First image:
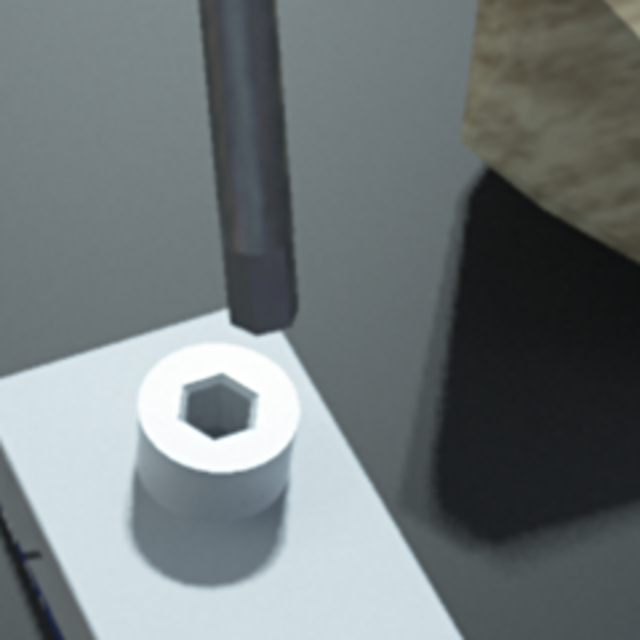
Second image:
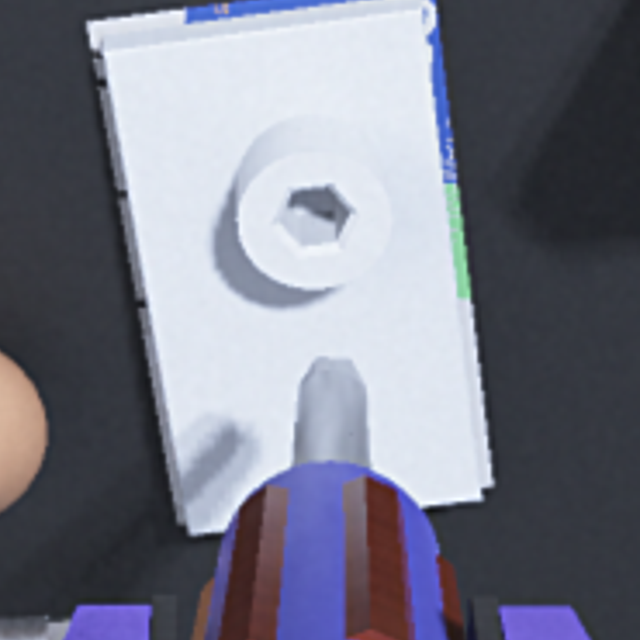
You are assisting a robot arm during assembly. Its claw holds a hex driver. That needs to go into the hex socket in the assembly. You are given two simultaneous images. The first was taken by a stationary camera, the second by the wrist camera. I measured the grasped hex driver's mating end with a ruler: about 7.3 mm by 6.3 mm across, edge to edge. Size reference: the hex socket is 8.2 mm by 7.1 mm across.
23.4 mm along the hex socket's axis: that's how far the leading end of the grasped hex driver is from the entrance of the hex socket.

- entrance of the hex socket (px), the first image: (218, 406)
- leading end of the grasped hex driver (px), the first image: (264, 320)
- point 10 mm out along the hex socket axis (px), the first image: (224, 349)
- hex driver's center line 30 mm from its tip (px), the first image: (241, 53)
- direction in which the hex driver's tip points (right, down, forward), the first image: [0.14, 0.82, 0.56]
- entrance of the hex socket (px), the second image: (314, 221)
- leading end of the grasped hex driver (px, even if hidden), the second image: (332, 386)
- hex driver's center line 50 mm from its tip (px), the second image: (330, 500)
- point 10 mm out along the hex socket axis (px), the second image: (318, 263)
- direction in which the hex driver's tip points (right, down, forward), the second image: [0.05, -0.09, 0.99]
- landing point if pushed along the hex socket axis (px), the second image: (323, 279)
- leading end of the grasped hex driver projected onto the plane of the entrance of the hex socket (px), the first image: (247, 458)
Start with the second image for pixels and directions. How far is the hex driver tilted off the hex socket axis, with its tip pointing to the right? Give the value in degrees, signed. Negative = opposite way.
1
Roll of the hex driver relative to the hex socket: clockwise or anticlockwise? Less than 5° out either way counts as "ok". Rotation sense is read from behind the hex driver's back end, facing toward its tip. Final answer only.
clockwise
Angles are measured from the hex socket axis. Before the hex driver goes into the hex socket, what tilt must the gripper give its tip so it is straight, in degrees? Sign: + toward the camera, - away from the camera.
+20°
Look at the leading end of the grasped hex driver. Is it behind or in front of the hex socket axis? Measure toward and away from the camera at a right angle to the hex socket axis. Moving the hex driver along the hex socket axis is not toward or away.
behind
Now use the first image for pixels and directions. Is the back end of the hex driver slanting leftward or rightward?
It slants leftward.
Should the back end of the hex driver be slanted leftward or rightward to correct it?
It should be slanted rightward.
